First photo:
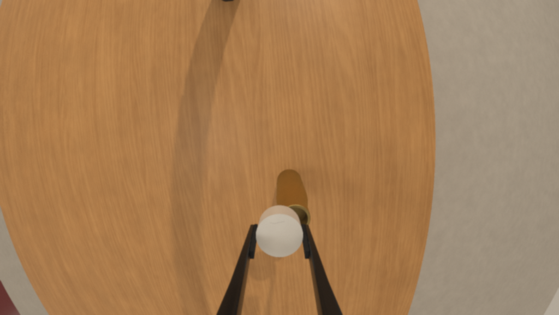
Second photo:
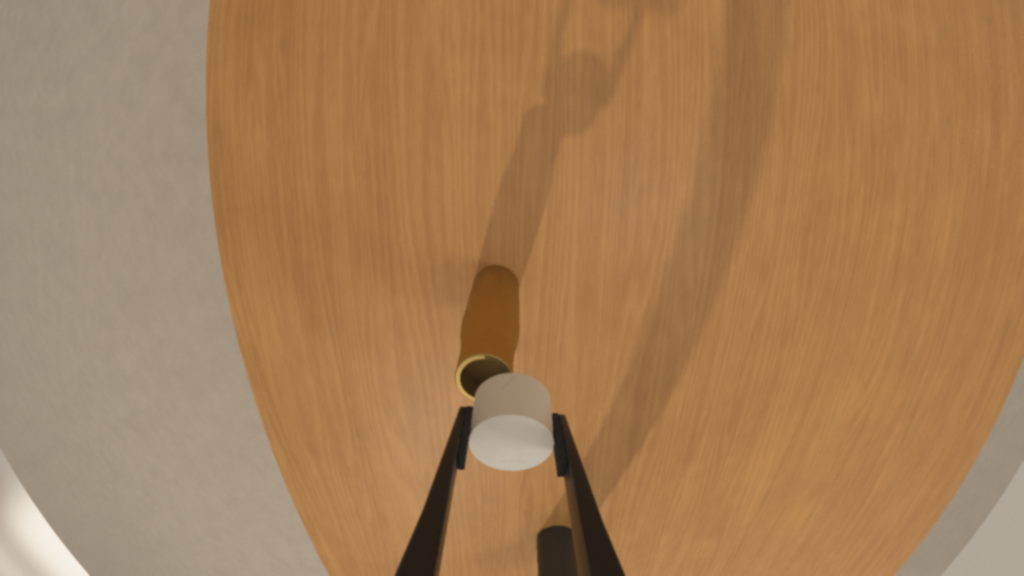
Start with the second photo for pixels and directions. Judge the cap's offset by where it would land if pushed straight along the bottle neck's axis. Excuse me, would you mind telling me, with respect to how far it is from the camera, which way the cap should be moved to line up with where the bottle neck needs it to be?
Nearer the camera
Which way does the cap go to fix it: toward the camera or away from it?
Toward the camera, 2 mm.
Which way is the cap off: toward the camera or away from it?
Away from the camera, 2 mm.
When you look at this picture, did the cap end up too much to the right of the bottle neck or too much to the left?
right
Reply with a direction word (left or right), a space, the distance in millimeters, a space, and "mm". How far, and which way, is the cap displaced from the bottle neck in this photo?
right 12 mm
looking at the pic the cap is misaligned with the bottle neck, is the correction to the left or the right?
to the left
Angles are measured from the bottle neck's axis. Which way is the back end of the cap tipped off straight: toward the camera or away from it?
The back end is tipped away from the camera.
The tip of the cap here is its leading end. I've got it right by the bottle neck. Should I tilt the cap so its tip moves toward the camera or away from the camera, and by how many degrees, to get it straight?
Tip away from the camera, 7°
